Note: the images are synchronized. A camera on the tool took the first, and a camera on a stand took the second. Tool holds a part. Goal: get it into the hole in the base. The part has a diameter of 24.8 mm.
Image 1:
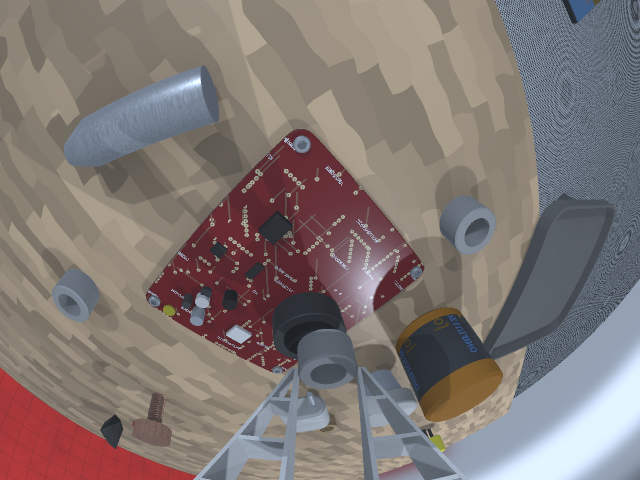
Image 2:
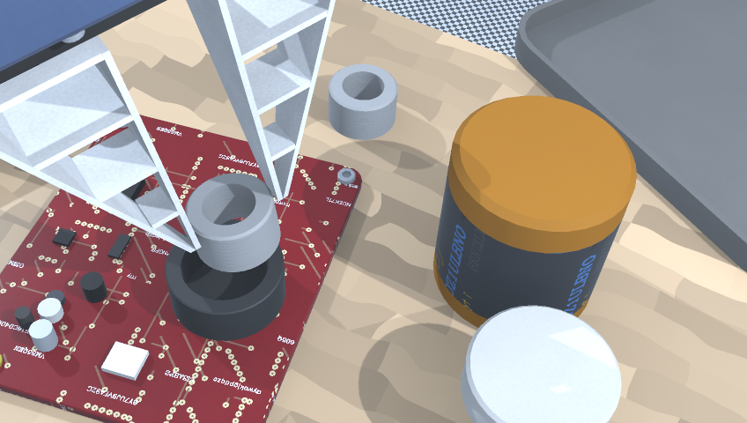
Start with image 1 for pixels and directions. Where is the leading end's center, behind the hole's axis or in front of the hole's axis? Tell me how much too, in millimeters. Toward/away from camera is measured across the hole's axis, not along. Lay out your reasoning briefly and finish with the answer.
Image 1: leading end at [325, 347], hole at [310, 339]
Image 2: leading end at [238, 237], hole at [224, 264]
Let g be the gap along the axis, d the offset away from image 1's camera, and s the offset to the right in image 1
s ≈ 5.8 mm
In image 1 it looks 5.0 mm out along the axis: 0.78 g + 0.63 d - 0.02 s = 5.0
In image 2 it looks 7.0 mm out along the axis: 0.6 g - 0.72 d + 0.36 s = 7.0
Solving: g = 7.2 mm, d = -0.8 mm
=> 0.8 mm in front
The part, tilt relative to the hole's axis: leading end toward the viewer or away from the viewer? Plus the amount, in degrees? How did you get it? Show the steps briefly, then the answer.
If it were straight, the part would be seen about 53° from end-on
It's seen about 49° from end-on
Its back end leans 53 - 49 = 4° toward the viewer, so its leading end points away from the viewer
=> 4° away
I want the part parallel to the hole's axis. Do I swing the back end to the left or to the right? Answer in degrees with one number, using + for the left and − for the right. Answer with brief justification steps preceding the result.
Leading end at [325, 347]
10 mm back along its center line: [327, 365]
If it were straight, that would be at [329, 365]
The difference has a component of 1.8 px to the left
At about 2.36 px/mm, that's 1.8 / 2.36 = 0.8 mm
Its back end leans asin(0.8 / 10) = 5° that way, so its leading end points to the right
=> -5
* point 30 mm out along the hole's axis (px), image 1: [320, 394]
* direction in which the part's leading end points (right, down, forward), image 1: [-0.08, -0.45, 0.89]
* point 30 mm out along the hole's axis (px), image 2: [215, 197]
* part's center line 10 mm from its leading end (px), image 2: [232, 215]
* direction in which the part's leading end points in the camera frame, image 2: [0.06, 0.64, 0.76]
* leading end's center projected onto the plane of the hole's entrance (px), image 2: [239, 252]
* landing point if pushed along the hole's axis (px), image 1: [322, 336]
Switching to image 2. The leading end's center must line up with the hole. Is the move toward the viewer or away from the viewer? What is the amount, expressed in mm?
3.4 mm toward
